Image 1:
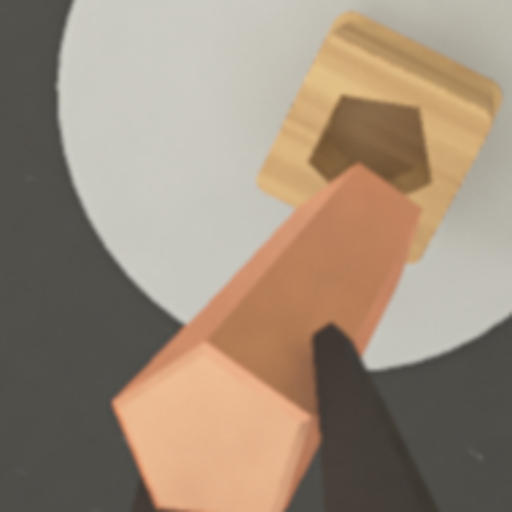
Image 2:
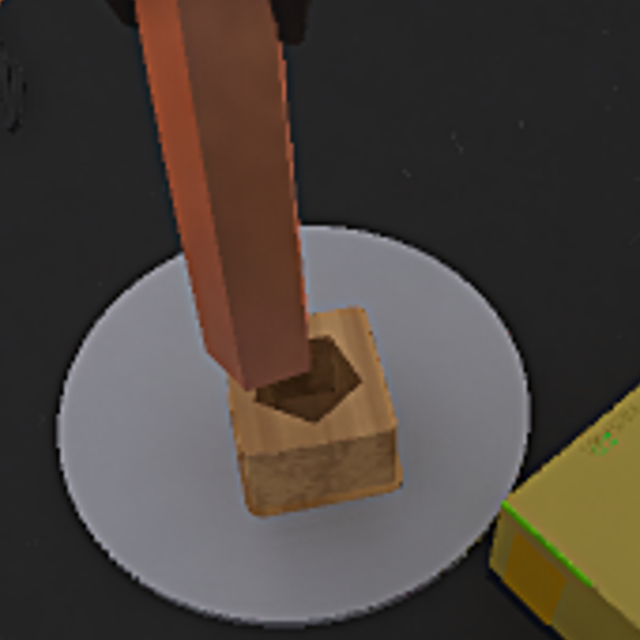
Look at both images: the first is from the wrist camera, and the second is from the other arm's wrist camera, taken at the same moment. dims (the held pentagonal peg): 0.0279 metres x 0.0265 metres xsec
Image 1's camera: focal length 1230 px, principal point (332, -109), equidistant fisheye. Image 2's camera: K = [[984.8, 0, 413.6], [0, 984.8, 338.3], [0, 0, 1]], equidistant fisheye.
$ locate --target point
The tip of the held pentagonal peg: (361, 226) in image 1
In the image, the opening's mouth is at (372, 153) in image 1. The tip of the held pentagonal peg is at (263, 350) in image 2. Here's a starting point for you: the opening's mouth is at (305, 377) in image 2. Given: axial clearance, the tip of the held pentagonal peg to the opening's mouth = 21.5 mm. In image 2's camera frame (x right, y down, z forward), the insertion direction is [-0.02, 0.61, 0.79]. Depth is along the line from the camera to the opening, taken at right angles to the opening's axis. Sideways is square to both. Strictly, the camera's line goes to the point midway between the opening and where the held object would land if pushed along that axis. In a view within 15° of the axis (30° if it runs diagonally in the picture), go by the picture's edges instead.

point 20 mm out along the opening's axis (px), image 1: (362, 174)
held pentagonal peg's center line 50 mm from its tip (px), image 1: (312, 297)
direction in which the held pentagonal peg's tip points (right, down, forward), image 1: [0.20, 0.00, 0.98]
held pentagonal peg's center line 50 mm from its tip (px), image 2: (240, 200)
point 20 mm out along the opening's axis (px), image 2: (300, 332)
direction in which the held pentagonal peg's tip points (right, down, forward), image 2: [-0.01, 0.66, 0.75]
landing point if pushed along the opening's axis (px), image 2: (271, 398)
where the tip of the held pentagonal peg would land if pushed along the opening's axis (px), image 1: (372, 199)

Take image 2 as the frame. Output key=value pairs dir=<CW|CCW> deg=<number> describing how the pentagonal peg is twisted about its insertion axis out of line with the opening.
dir=CW deg=26

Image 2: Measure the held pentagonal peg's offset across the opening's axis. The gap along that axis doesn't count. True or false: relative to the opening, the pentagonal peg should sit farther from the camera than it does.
True

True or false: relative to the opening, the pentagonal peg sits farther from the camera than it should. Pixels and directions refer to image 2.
False

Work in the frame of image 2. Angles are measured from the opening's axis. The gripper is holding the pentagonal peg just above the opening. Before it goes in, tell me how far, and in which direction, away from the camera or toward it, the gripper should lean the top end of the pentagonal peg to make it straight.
4 degrees, toward the camera

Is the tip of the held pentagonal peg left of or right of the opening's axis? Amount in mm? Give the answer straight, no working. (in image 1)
right, 4.4 mm

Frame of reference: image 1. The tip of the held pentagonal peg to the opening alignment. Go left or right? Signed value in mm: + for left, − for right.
+4.4
